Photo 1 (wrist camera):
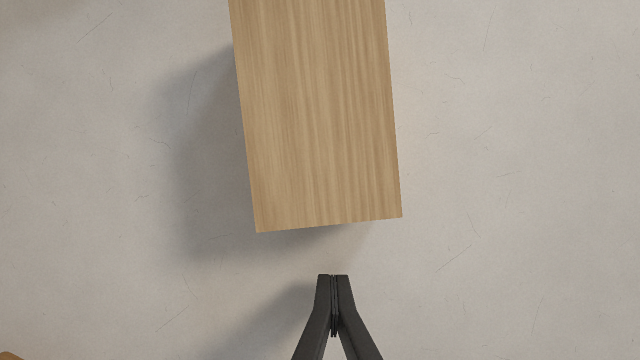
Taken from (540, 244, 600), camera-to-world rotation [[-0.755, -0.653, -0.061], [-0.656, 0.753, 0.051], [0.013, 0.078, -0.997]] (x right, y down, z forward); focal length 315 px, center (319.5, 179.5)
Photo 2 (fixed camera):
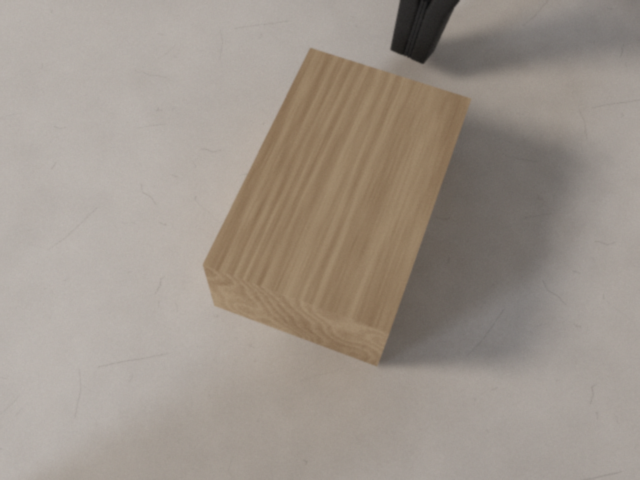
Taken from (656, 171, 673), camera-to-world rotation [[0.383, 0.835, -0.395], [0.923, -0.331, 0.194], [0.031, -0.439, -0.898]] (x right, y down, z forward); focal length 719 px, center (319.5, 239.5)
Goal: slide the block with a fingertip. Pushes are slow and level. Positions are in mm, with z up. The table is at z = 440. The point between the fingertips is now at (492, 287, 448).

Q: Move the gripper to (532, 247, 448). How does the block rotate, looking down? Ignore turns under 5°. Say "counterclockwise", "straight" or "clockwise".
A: straight

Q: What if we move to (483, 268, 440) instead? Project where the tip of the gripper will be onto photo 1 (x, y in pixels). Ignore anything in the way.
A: (368, 262)
